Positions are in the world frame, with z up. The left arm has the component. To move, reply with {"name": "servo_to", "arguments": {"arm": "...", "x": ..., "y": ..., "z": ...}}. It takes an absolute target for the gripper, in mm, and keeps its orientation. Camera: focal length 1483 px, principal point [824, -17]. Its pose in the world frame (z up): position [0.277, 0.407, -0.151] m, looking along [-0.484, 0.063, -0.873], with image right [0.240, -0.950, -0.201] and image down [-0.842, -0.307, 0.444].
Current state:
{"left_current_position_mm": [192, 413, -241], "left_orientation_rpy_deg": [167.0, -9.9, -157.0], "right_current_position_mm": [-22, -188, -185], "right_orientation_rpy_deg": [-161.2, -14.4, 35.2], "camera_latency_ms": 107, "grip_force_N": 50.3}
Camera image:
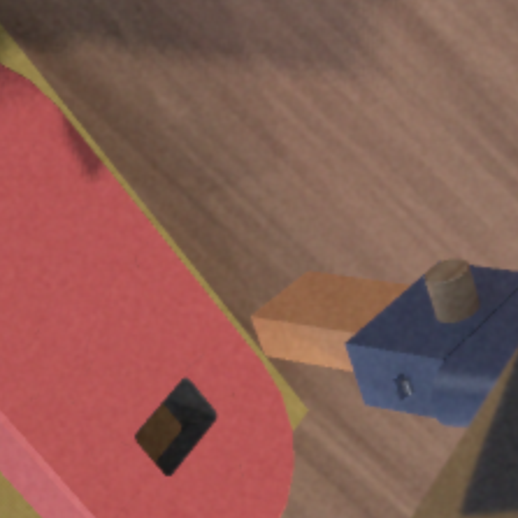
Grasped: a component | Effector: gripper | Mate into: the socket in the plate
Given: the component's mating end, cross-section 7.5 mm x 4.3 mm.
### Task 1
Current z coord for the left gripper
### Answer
-241
